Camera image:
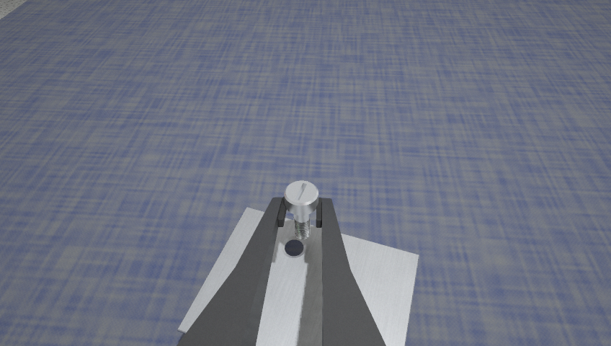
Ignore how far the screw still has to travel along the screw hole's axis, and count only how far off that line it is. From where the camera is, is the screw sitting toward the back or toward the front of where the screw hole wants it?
back
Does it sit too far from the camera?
Yes.
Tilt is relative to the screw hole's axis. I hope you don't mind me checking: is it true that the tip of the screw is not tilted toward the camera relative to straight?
No
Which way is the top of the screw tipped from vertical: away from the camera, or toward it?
away
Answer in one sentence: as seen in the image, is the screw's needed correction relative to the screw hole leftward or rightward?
Its needed correction is leftward.
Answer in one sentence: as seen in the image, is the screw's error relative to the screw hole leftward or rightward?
Its error is rightward.
